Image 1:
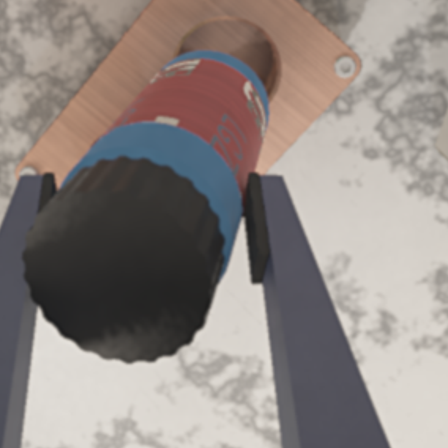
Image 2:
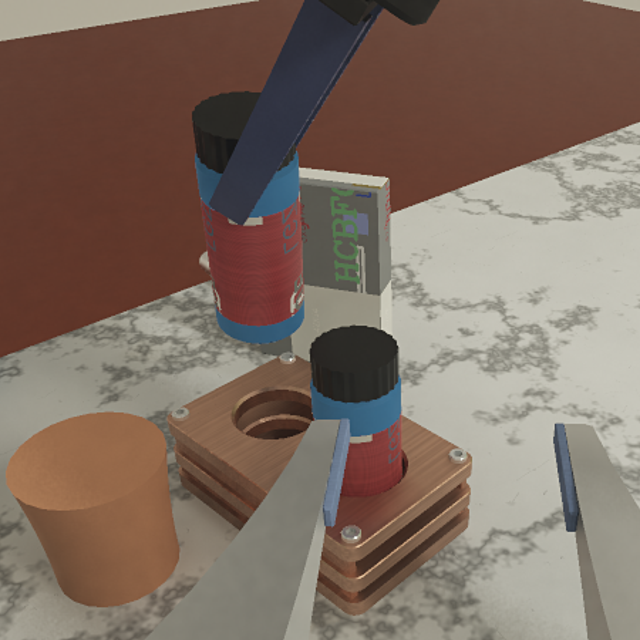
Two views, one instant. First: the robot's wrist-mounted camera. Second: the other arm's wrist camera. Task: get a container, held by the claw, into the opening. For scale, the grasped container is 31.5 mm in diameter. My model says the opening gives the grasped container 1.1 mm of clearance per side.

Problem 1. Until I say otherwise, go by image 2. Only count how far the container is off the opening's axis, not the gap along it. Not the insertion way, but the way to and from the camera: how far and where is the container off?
5 mm too close to the camera
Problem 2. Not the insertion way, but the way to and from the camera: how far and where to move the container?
5 mm farther from the camera
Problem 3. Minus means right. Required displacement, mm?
-1 mm
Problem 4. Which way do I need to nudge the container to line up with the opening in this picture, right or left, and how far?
Right, 1 mm
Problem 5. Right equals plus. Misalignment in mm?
-1 mm
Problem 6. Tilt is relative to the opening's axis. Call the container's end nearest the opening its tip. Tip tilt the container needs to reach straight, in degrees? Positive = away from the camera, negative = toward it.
-10°
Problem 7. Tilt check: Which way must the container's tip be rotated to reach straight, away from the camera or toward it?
The tip must be rotated 10° toward the camera.
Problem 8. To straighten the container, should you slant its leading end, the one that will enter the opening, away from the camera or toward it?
toward
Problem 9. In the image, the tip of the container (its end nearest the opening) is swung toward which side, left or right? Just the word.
left
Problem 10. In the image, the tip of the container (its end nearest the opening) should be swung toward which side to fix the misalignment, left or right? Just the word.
right
